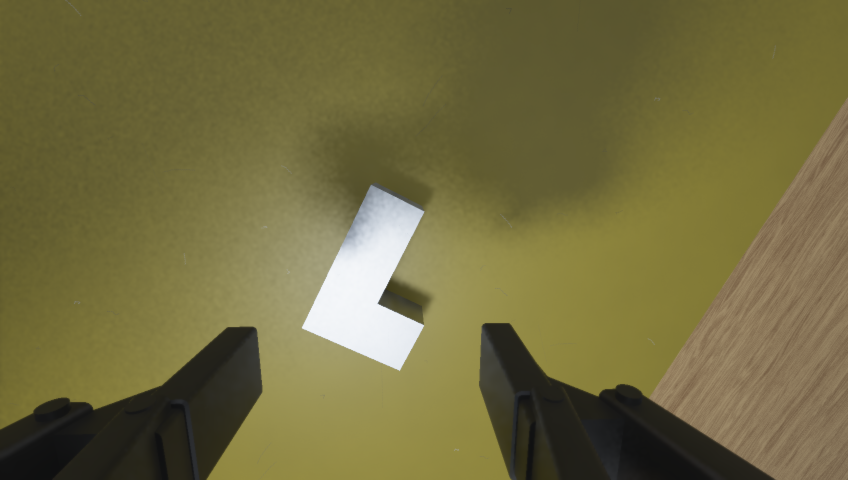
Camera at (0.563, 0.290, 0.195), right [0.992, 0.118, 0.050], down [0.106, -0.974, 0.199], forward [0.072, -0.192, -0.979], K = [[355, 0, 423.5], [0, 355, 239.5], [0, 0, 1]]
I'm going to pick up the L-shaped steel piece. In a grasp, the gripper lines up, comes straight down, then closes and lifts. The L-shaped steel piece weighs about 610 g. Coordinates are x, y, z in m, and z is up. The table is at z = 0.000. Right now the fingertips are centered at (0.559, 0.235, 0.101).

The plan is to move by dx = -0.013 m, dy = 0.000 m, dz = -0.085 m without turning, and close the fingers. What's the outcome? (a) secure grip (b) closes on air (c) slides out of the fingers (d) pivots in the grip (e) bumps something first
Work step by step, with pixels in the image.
Open fingertips: (301, 270) and (423, 269)
Their height above the table: 0.016 m
Way in: clear.
The fingers overlap it by 0.010 m from their tips.
Width at the pads: 0.040 m
Once gripped, the pads press on it head-on.
Weight: about 610 g
Center of mass: (371, 280), 0.008 m horizontally from the middle of where it's gripped
The pads can hold that.
Answer: a

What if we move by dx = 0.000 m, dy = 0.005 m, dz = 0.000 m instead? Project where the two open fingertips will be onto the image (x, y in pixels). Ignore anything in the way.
(261, 345) and (482, 341)

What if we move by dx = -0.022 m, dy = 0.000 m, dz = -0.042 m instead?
(245, 298) and (404, 296)

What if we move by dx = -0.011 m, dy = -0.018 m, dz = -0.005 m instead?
(230, 401) and (435, 396)

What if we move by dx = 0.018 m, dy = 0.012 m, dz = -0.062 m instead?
(357, 268) and (495, 267)
